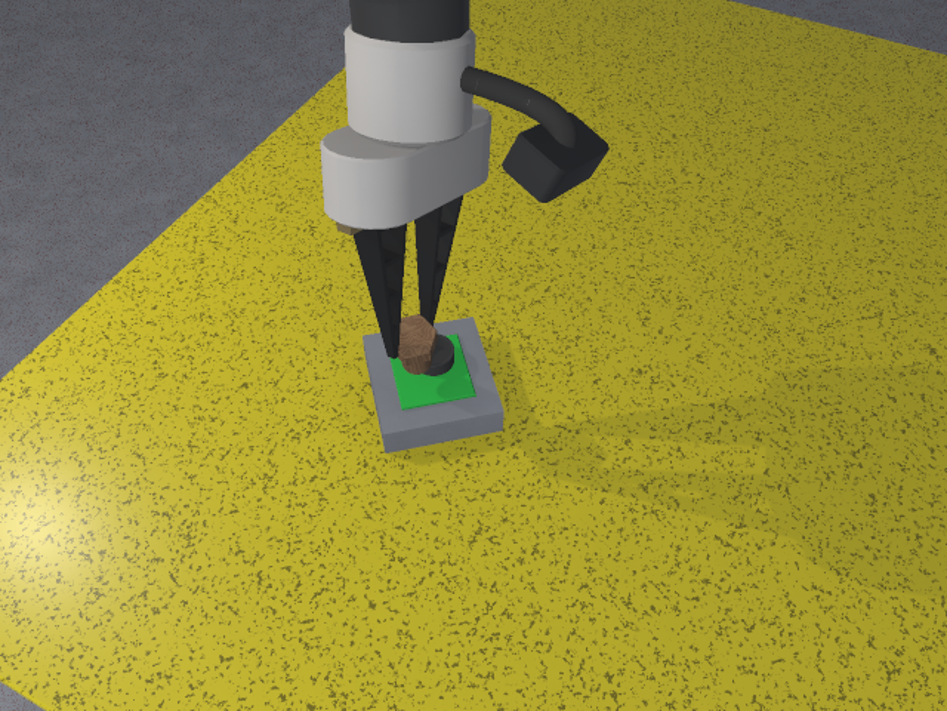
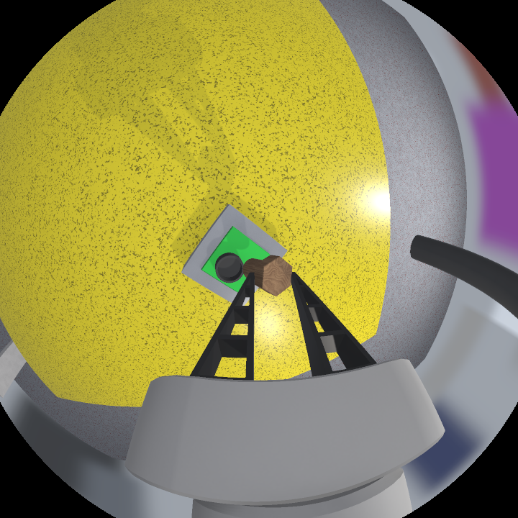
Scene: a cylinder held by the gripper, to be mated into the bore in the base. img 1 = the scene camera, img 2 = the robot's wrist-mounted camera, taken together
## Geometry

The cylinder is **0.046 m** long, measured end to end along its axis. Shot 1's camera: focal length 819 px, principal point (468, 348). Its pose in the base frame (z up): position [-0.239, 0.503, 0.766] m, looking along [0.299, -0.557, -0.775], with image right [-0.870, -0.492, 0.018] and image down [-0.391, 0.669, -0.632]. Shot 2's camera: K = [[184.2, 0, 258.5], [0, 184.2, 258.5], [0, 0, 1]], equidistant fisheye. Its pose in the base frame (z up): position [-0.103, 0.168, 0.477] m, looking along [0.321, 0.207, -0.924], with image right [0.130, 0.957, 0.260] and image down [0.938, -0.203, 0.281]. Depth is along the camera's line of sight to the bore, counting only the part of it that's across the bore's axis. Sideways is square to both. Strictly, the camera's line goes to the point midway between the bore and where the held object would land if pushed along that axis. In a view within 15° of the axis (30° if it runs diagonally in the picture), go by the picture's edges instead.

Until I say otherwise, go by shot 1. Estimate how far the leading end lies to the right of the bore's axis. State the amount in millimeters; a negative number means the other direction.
-12.4

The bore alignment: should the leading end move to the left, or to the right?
Right

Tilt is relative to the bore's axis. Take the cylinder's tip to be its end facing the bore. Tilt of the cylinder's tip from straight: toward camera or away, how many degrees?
Away, 17°

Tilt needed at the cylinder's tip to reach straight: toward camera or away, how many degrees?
Toward, 17°

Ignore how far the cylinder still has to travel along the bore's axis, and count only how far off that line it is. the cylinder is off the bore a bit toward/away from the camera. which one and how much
toward, 18.4 mm

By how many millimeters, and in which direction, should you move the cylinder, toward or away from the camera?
18.4 mm away from the camera
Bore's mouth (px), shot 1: (433, 349)
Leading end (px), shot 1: (416, 360)
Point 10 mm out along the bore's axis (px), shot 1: (433, 340)
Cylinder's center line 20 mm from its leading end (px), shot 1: (415, 350)
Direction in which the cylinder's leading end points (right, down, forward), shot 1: [0.01, 0.37, 0.93]
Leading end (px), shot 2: (252, 268)
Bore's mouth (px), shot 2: (230, 269)
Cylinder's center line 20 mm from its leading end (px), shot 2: (262, 271)
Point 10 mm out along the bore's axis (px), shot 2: (231, 272)
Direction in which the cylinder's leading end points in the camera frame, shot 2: [-0.49, -0.10, 0.87]
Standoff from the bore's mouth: 10.8 mm
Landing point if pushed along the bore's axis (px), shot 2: (250, 265)
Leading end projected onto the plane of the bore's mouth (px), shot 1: (417, 369)
